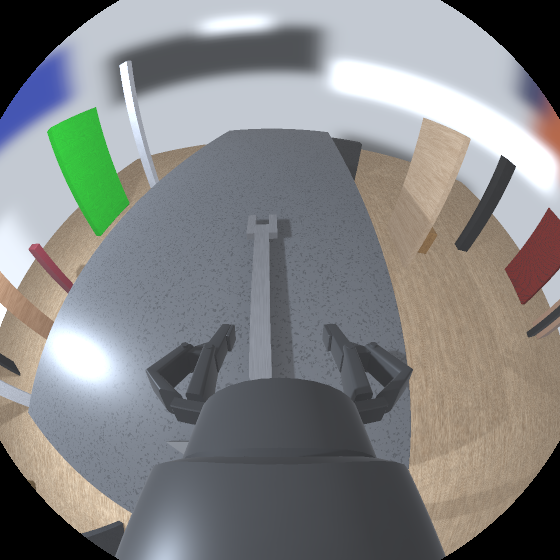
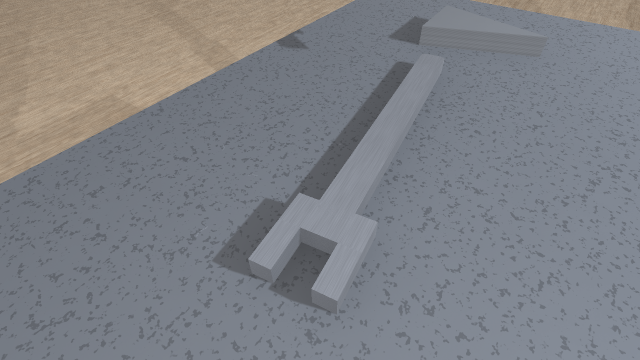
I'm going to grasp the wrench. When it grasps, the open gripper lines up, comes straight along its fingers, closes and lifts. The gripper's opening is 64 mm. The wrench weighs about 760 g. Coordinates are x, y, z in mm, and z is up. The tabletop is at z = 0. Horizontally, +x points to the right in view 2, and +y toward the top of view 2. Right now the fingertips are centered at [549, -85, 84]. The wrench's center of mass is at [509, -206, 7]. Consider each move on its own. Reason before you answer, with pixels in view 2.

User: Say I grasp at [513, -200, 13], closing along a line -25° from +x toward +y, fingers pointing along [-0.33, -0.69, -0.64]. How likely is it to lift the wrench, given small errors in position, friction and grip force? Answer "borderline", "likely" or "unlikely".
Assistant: Open fingertips: [344, 124] and [429, 146]
Their height above the table: 13 mm
Way in: clear.
The fingers overlap it by 9 mm from their tips.
Width at the pads: 22 mm
Once gripped, the pads press on it head-on.
Weight: about 760 g
Center of mass: [379, 146]
The pads can hold that.
Answer: likely

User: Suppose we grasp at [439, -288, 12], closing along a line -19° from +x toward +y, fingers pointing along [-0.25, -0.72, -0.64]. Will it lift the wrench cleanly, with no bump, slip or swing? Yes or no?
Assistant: Open fingertips: [219, 219] and [325, 249]
Their height above the table: 12 mm
Way in: a finger hits the wrench at [337, 234].
Answer: No

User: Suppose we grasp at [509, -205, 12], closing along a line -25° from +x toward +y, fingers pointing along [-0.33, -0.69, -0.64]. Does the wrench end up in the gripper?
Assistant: Open fingertips: [339, 129] and [424, 152]
Their height above the table: 12 mm
Way in: clear.
The fingers overlap it by 10 mm from their tips.
Width at the pads: 22 mm
Once gripped, the pads press on it head-on.
Weight: about 760 g
Center of mass: [379, 146]
The pads can hold that.
Answer: Yes.
